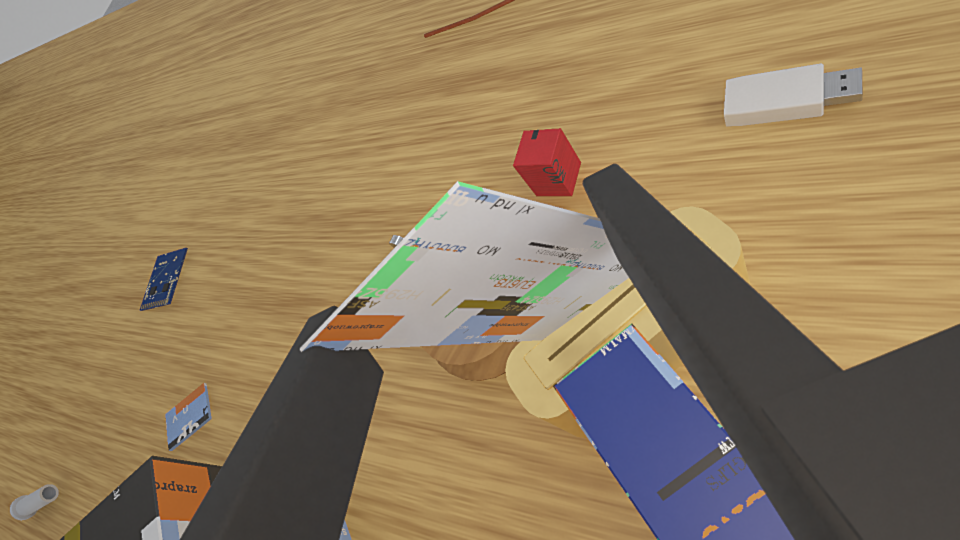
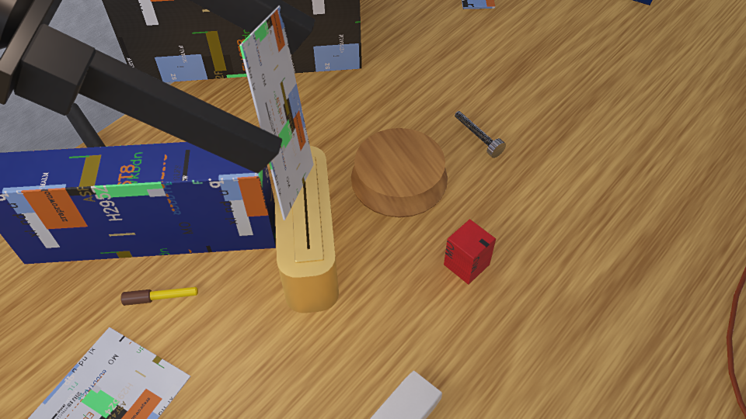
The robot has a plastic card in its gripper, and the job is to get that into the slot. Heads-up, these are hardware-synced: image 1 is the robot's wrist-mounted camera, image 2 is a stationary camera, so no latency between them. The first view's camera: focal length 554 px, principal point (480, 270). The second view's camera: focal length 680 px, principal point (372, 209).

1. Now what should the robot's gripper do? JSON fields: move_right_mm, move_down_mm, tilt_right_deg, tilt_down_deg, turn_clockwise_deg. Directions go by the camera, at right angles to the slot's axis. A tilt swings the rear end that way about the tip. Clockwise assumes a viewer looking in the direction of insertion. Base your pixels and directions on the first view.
{"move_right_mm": -1.0, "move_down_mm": -1.7, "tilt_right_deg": 15, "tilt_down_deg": -16, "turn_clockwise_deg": -15}

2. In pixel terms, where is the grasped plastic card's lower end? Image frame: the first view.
(604, 293)

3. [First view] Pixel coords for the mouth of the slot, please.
(612, 304)

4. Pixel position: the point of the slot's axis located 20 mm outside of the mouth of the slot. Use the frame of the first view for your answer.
(593, 279)

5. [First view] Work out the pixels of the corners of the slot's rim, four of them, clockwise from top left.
(549, 356), (675, 247), (678, 250), (551, 360)

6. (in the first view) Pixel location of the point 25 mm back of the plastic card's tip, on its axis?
(556, 290)

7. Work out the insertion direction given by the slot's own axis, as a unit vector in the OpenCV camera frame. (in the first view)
[0.47, 0.40, 0.78]

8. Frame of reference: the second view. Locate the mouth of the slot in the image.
(305, 205)

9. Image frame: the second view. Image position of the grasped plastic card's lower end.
(299, 190)

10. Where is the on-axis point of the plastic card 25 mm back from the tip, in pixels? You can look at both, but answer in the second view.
(289, 147)

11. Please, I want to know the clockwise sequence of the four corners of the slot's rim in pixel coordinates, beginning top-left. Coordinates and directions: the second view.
(301, 167), (304, 167), (310, 247), (307, 247)

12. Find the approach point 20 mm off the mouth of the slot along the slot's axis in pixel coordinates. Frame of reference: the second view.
(302, 181)

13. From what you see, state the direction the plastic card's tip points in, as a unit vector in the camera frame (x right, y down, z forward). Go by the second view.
[0.14, 0.84, 0.52]

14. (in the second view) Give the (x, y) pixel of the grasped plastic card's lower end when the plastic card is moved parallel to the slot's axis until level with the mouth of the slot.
(301, 205)

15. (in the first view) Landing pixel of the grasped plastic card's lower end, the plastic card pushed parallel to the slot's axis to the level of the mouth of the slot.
(616, 308)
